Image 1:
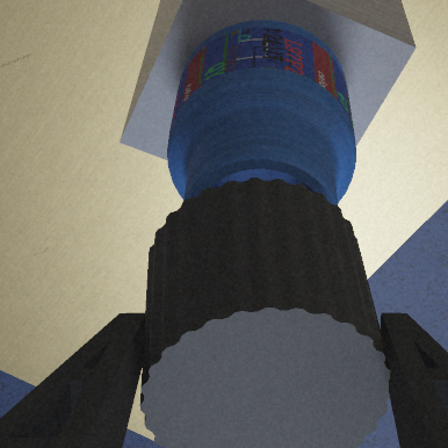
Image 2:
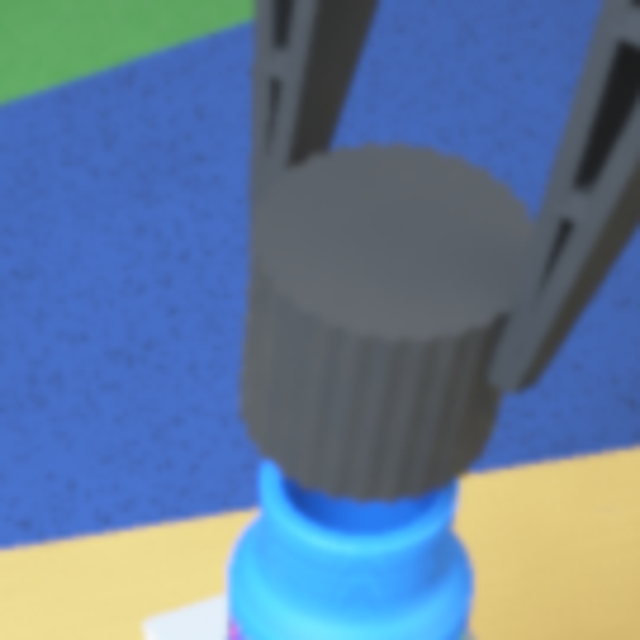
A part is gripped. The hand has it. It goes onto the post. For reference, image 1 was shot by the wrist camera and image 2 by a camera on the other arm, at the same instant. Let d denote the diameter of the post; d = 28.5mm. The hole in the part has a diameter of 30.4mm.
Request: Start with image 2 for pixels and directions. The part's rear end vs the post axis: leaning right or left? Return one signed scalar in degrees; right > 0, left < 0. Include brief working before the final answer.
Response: Leading end at [366, 406]
20 mm back along its center line: [387, 291]
If it were straight, that would be at [378, 283]
The difference has a component of 9.0 px right
At about 7.93 px/mm, that's 9.0 / 7.93 = 1.1 mm
Its rear end leans asin(1.1 / 20) = 3° that way, so its leading end points left
So: +3
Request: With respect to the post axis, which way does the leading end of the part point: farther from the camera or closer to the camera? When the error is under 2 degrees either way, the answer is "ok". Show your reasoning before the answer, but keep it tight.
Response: If it were straight, the part would be seen about 49° from end-on
It's seen about 45° from end-on
Its rear end leans 49 - 45 = 4° closer to the camera, so its leading end points farther from the camera
So: farther
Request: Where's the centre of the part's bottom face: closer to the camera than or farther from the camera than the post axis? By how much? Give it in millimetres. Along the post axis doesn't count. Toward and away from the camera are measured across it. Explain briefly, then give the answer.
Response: Image 2: leading end at [366, 406], post at [360, 477]
Image 1: leading end at [254, 263], post at [260, 222]
Let g be the gap along the axis, d the offset away from image 2's camera, and s the offset to the right in image 2
s ≈ -0.2 mm
In image 2 it looks 9.6 mm out along the axis: 0.73 g + 0.69 d = 9.6
In image 1 it looks 6.7 mm out along the axis: 0.61 g - 0.63 d - 0.48 s = 6.7
Solving: g = 12.0 mm, d = 1.2 mm
So: 1.2 mm farther
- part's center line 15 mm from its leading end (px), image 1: [260, 329]
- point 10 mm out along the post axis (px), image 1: [259, 259]
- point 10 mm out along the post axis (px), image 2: [365, 423]
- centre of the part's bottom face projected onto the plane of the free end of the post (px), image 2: [359, 471]
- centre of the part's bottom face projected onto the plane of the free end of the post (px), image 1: [255, 218]
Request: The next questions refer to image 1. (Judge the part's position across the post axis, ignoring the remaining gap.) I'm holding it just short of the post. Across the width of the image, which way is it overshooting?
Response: To the left.
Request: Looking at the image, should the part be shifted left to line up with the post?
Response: No
